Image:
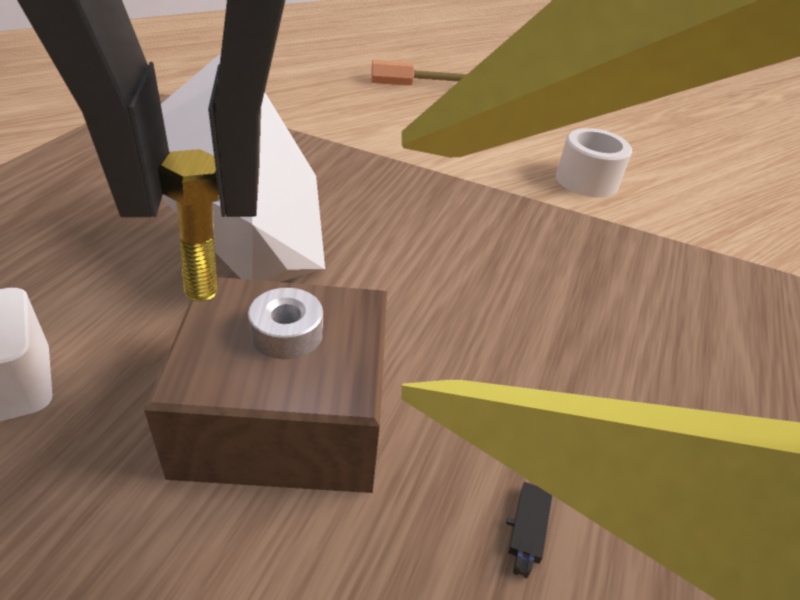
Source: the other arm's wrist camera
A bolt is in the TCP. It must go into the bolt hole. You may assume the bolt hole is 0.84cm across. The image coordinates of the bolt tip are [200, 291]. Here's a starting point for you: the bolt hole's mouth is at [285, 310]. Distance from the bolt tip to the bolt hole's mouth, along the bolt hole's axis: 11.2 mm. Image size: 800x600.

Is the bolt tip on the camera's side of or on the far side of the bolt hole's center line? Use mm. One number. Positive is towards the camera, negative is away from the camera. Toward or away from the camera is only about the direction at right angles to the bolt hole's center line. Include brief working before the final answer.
Bottom at [200, 291], bolt hole at [285, 310]
Gap along the axis ≈ 11.2 mm
Pushed straight in, it lands at [206, 324]
Its miss has a component of 4.9 px towards the camera
Scale that way ≈ 2.5 px/mm
Offset = 4.9 / 2.5 = 2.0 mm
Answer: 2.0

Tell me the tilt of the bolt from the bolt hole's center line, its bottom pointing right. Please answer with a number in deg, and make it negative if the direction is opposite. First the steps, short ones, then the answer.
Bottom at [200, 291]
30 mm back along its center line: [193, 187]
If it were straight, that would be at [182, 188]
The difference has a component of 11.0 px right
At about 4.78 px/mm, that's 11.0 / 4.78 = 2.3 mm
Its upper end leans asin(2.3 / 30) = 4° that way, so its bottom points left
Answer: -4
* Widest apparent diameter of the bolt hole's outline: 31 px
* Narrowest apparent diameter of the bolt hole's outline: 20 px
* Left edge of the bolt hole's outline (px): [270, 312]
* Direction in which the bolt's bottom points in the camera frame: [-0.16, 0.75, 0.64]
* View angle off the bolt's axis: 50°
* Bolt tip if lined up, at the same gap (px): [284, 279]
